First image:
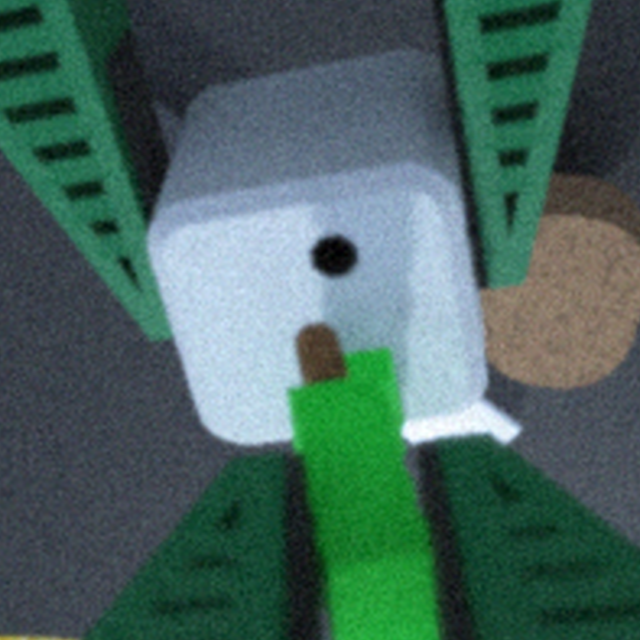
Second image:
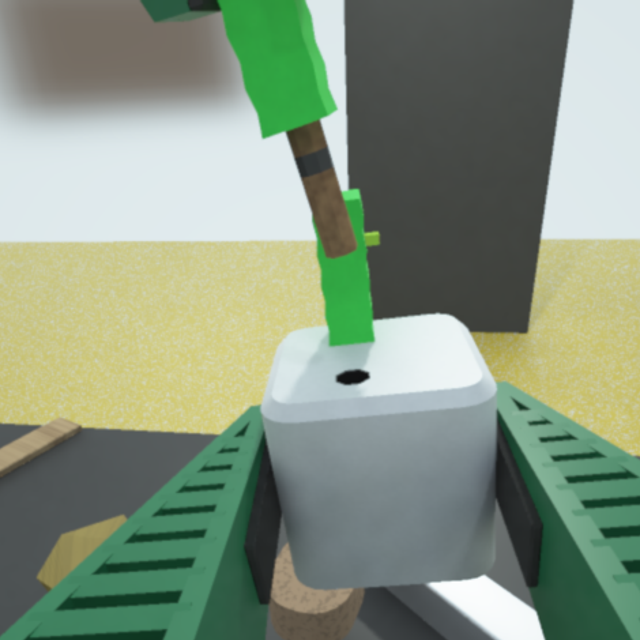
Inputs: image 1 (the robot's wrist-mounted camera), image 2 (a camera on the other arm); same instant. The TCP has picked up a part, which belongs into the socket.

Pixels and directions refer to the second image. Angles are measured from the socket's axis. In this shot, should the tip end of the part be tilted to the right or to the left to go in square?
It should be tilted to the left.
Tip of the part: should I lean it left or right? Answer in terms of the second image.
Left.
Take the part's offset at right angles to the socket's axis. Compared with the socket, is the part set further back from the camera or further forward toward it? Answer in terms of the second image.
Further forward
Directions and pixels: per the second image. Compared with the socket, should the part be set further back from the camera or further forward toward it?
Further back
